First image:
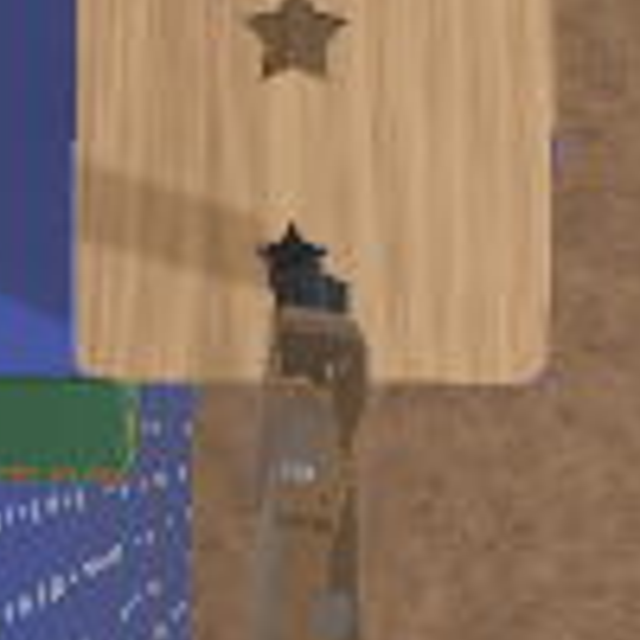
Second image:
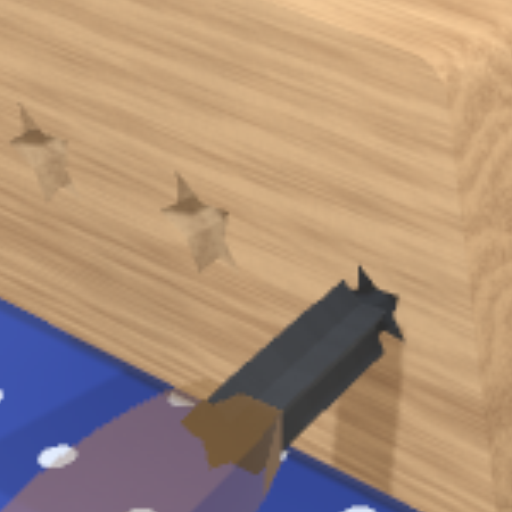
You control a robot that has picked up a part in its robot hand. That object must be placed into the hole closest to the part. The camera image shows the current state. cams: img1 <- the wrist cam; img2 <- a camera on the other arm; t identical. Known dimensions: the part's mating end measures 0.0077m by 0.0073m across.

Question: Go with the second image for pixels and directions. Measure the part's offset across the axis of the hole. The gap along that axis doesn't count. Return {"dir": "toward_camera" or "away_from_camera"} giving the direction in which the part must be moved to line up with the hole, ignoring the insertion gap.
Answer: {"dir": "away_from_camera"}
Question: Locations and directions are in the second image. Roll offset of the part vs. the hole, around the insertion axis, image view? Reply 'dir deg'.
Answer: cw 11
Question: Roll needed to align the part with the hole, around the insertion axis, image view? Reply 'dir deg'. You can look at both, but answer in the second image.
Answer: ccw 11
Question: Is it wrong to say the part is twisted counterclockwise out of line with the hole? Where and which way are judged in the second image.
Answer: Yes
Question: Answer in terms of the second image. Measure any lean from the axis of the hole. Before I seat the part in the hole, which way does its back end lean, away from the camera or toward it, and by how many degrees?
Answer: Toward the camera, by 12 degrees.
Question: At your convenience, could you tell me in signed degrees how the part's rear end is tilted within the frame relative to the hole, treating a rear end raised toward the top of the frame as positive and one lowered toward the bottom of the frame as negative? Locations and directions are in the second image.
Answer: -9°
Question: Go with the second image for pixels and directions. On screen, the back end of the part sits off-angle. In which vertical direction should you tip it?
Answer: Up
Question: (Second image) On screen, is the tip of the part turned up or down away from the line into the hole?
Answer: up
